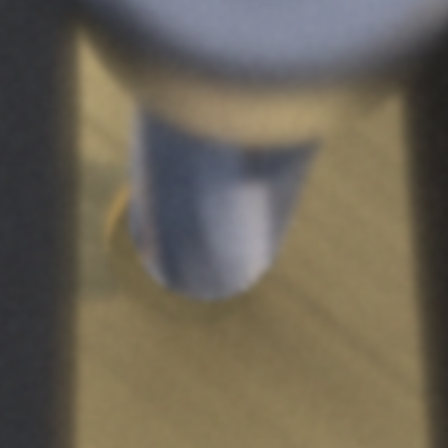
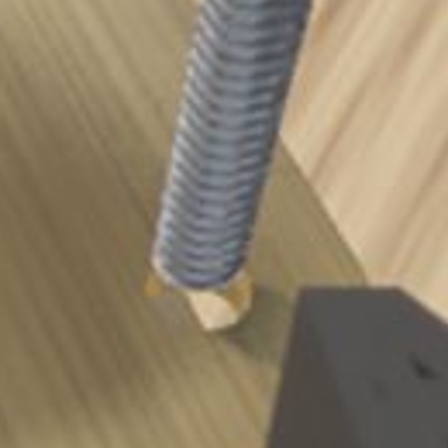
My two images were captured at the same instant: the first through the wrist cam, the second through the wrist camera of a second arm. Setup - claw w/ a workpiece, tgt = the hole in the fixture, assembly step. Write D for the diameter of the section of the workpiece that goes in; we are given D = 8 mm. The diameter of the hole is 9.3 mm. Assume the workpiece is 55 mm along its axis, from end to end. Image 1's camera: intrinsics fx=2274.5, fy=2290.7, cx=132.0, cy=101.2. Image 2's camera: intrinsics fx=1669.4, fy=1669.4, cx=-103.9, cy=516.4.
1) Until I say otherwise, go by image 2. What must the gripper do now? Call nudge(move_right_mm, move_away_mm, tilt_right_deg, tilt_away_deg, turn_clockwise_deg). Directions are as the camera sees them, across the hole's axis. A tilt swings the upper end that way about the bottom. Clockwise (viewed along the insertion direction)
nudge(0.7, 0.0, 0, 0, 0)
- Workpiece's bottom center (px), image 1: [206, 225]
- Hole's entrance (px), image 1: [192, 238]
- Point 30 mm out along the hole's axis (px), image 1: [212, 114]
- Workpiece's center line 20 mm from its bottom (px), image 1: [222, 143]
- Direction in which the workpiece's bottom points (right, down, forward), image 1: [0.00, 0.23, 0.97]
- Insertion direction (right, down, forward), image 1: [0.00, 0.23, 0.97]
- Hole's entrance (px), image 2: [198, 287]
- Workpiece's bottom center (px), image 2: [197, 261]
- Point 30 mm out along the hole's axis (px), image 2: [264, 17]
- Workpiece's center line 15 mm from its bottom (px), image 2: [226, 134]
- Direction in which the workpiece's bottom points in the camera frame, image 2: [0.00, 0.53, 0.84]
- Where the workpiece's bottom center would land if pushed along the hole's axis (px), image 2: [191, 286]
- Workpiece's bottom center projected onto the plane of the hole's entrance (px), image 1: [204, 235]
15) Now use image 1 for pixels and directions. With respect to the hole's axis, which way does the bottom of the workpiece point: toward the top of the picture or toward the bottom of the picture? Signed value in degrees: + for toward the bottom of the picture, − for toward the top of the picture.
0
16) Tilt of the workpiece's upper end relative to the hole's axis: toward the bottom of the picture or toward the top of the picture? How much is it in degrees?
0 deg
